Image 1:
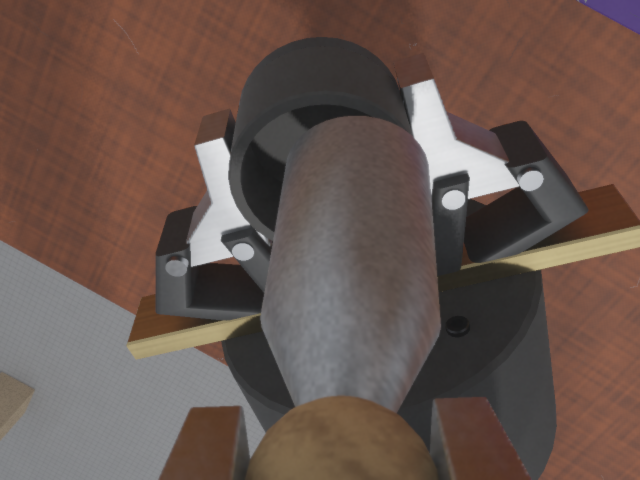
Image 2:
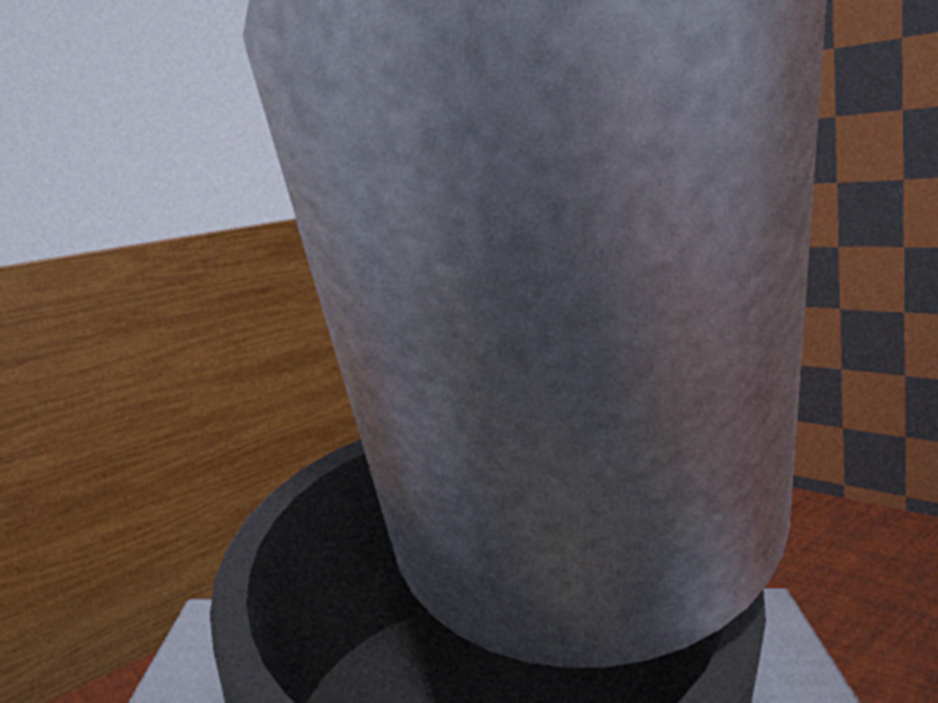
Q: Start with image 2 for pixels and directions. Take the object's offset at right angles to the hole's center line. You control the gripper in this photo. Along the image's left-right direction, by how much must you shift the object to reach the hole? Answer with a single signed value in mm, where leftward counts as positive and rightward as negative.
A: +6.1 mm

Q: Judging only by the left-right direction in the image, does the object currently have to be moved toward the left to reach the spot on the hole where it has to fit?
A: Yes

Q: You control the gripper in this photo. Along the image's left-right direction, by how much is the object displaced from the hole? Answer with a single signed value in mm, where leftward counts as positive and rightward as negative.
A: -6.1 mm

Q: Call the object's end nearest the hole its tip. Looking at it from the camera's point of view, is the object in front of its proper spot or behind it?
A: behind

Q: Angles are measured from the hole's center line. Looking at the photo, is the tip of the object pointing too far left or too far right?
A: It's pointing too far right.

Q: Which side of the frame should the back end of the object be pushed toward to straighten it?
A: Right

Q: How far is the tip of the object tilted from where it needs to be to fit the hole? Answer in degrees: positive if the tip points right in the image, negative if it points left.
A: +7°

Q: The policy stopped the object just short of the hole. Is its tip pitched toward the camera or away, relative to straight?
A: Its tip is pitched away from the camera.

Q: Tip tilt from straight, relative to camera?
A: 7° away from the camera.

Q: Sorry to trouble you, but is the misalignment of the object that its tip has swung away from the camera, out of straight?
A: Yes
